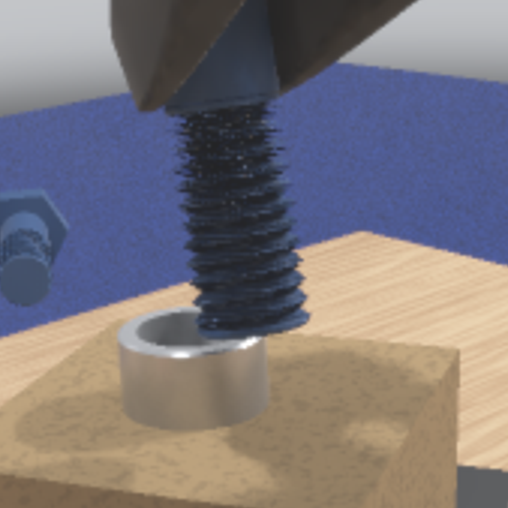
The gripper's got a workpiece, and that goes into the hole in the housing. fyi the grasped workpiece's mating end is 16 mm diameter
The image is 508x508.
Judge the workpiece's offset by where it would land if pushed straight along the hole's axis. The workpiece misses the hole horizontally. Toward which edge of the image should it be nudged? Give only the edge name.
left
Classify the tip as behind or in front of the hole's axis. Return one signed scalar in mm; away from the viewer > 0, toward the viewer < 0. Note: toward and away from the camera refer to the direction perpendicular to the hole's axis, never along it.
-17
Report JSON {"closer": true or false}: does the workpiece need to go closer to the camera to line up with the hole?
{"closer": false}
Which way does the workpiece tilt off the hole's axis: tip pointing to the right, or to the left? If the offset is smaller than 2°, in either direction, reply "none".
right
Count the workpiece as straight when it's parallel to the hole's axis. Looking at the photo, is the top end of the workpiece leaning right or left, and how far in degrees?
Left, 5.2°
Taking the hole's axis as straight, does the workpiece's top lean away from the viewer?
yes
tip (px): (253, 328)
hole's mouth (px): (191, 328)
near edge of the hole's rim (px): (191, 347)
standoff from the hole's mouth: 6 mm
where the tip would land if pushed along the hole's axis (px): (255, 366)
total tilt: 10.5°
